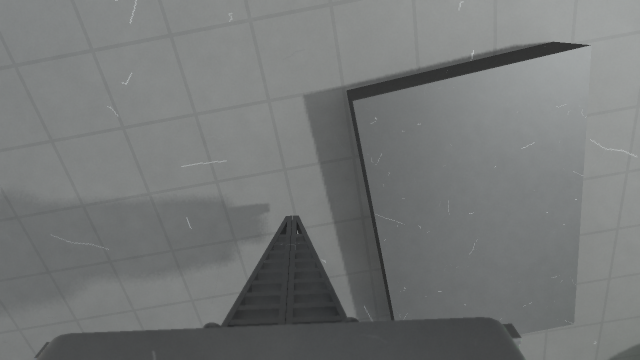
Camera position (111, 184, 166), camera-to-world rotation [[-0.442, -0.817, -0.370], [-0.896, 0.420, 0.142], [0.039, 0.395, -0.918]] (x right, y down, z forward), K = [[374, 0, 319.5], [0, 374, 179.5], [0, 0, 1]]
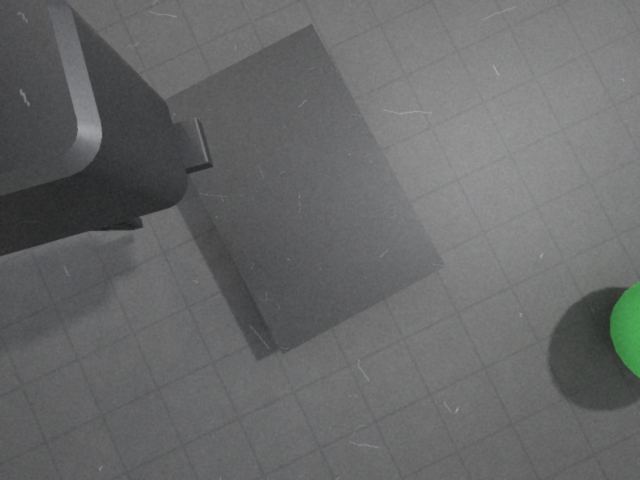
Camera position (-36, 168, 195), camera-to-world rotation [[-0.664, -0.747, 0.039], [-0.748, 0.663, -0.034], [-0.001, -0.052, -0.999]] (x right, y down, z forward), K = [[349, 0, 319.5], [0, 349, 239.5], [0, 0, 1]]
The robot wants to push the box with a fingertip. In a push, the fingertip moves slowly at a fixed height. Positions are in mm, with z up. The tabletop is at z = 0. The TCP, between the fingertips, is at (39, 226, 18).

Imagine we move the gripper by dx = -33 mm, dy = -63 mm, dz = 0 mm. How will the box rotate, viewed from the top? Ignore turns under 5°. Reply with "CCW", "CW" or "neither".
neither
